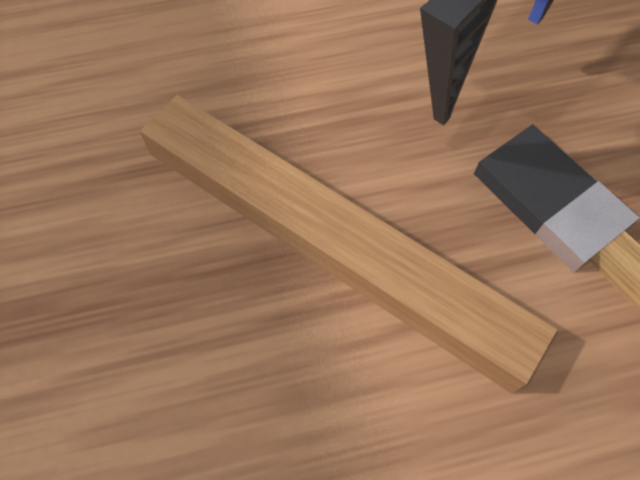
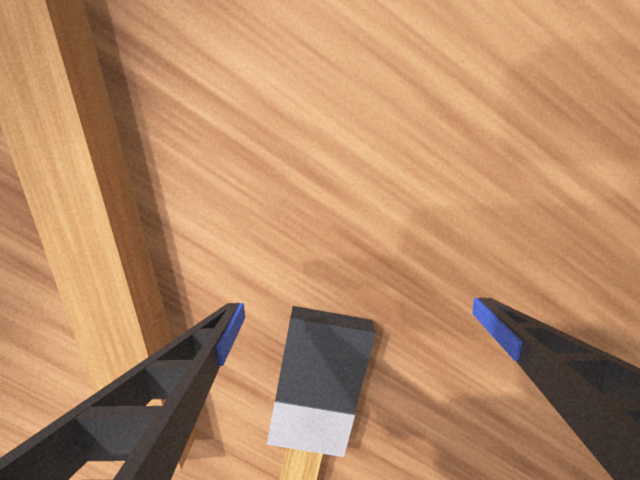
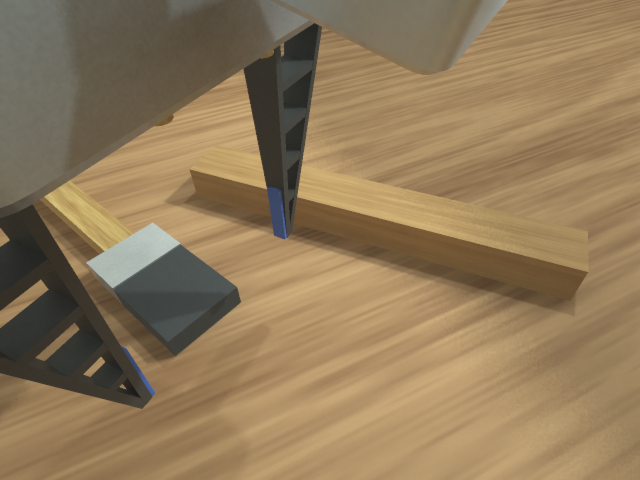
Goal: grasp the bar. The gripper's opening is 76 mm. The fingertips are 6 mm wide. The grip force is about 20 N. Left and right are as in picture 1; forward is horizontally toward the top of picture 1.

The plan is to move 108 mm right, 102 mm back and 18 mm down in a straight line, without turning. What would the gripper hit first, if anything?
Nothing
